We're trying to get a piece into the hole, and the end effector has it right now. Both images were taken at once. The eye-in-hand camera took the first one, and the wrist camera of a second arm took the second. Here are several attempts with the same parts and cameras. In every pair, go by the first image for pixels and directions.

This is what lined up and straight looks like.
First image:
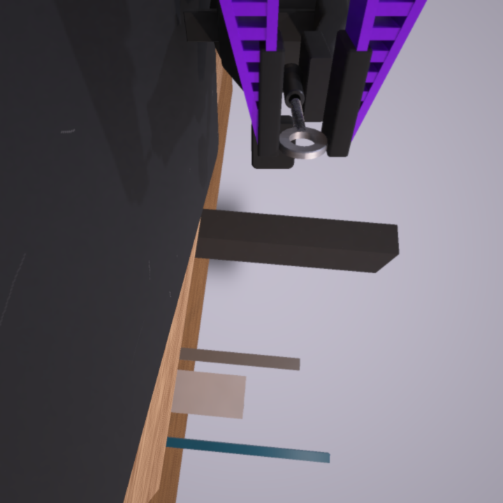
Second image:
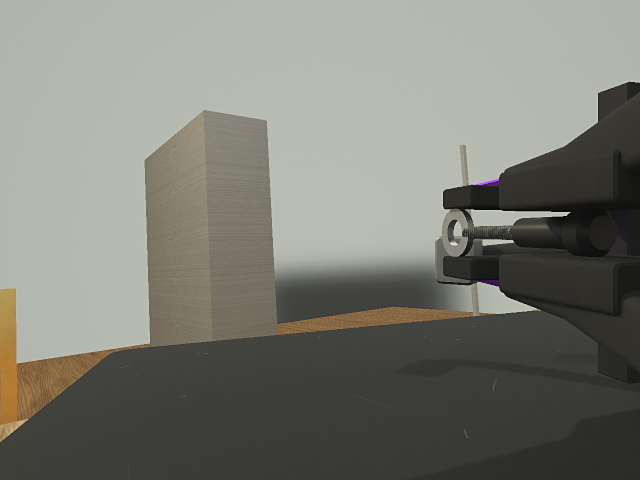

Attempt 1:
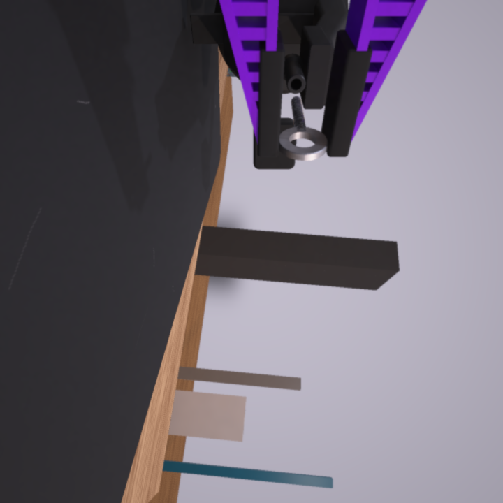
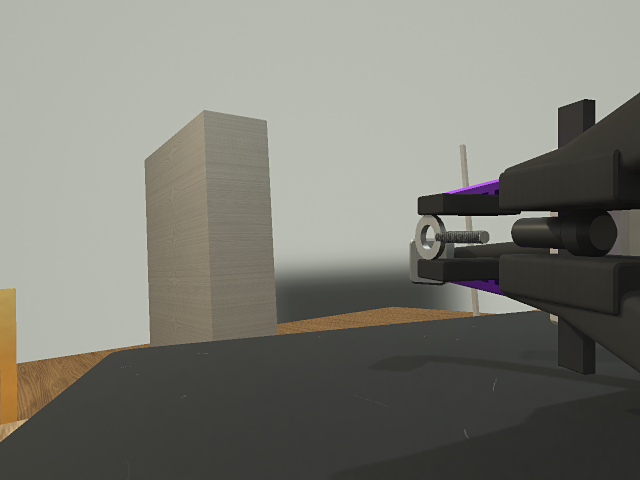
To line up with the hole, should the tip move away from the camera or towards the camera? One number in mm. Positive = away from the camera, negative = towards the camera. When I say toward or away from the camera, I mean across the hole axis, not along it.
-0.3
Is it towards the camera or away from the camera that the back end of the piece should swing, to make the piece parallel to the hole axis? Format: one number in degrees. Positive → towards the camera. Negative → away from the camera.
5
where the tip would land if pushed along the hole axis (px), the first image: (292, 86)
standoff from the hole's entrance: 14.9 mm

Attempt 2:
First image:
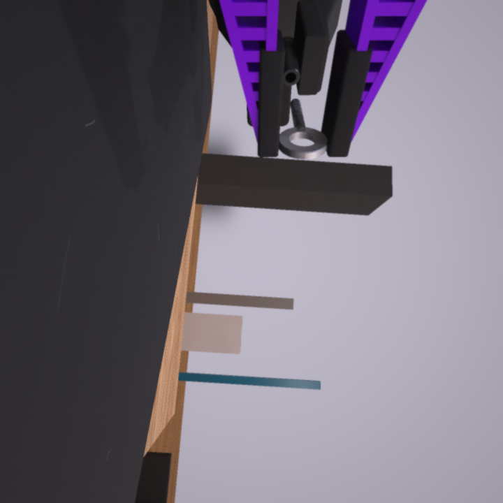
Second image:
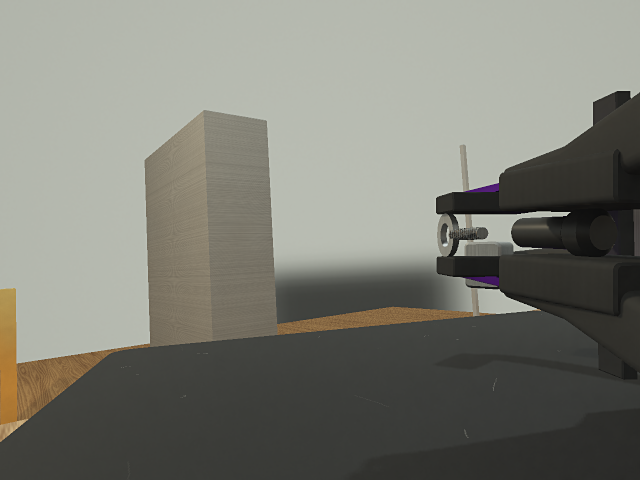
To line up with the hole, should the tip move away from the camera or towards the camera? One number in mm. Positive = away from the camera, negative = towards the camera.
1.3
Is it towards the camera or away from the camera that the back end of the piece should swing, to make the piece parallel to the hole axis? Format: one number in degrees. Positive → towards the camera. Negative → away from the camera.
-10
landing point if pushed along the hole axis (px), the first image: (290, 74)
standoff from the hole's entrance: 19.1 mm
